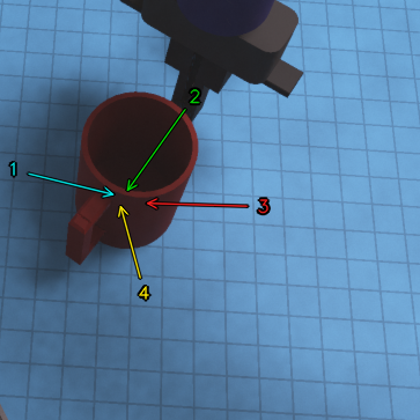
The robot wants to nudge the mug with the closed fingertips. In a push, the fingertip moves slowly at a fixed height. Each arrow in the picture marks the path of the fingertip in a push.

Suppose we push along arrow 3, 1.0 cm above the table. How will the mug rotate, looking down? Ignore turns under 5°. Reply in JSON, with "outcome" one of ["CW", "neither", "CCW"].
{"outcome": "neither"}
